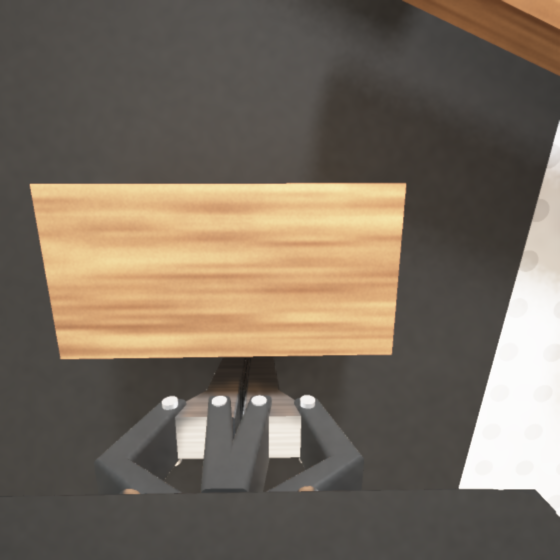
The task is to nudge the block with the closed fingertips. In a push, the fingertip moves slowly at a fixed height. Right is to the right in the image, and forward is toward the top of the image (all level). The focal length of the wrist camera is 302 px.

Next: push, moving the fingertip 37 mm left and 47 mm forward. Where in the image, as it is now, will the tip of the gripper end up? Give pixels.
(151, 263)

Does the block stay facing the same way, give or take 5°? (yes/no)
no

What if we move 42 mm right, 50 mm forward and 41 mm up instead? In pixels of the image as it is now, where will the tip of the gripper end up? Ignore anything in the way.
(394, 278)
